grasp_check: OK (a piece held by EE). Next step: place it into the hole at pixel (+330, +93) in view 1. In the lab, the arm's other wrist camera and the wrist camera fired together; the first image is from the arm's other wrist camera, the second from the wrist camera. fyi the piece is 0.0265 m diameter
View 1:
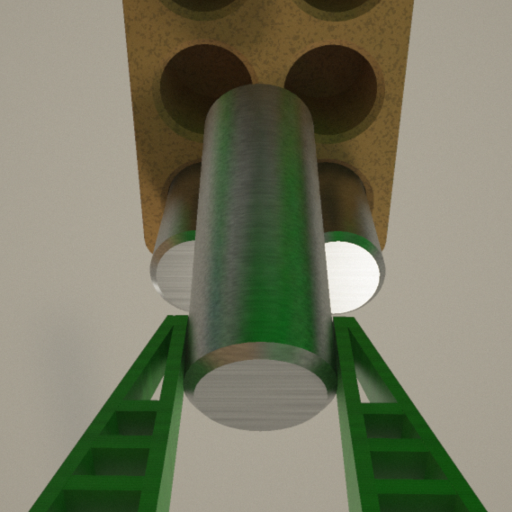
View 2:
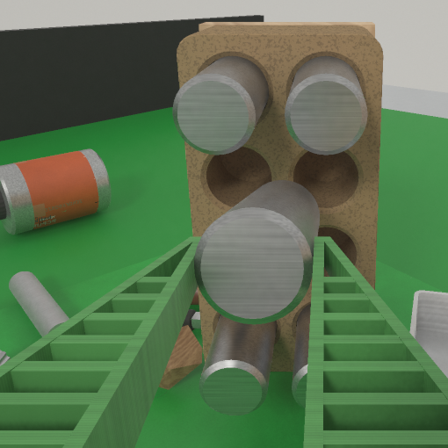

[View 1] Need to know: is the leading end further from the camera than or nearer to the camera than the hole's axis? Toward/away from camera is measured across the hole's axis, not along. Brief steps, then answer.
View 1: leading end at (258, 125), hole at (330, 93)
View 2: leading end at (282, 216), hole at (238, 179)
Let g be the gap along the axis, d the offset away from view 1's camera, and s the offset to the right in view 1
s ≈ -19.8 mm
In view 1 it looks 2.8 mm out along the axis: 0.34 g + 0.93 d + 0.13 s = 2.8
In view 2 it looks 5.9 mm out along the axis: 0.36 g - 0.78 d + 0.51 s = 5.9
Solving: g = 31.8 mm, d = -5.8 mm
So: nearer
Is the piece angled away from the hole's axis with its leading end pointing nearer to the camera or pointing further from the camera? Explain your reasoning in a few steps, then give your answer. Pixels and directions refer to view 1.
Leading end at (258, 125)
50 mm back along its center line: (259, 278)
If it were straight, that would be at (257, 226)
The difference has a component of 57.1 px further from the camera
At about 4.48 px/mm, that's 57.1 / 4.48 = 12.7 mm
Its rear end leans asin(12.7 / 50) = 15° that way, so its leading end points nearer to the camera
So: nearer
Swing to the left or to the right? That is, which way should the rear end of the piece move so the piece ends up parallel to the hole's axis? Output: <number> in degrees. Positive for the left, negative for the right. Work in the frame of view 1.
-1
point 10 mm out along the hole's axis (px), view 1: (333, 105)
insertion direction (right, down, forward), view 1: [0.02, -0.51, 0.86]
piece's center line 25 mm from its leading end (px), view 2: (275, 228)
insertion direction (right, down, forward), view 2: [0.00, -0.34, 0.94]
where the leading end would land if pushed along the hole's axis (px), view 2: (288, 185)
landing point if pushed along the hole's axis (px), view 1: (259, 83)
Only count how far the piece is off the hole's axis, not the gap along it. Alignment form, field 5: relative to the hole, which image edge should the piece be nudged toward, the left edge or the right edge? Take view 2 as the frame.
Left edge
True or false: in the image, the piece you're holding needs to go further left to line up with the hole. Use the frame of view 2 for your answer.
True
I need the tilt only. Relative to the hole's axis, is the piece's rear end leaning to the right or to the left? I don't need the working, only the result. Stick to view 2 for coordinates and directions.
left
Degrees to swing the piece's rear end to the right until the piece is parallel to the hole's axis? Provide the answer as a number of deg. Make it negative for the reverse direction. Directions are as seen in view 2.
5
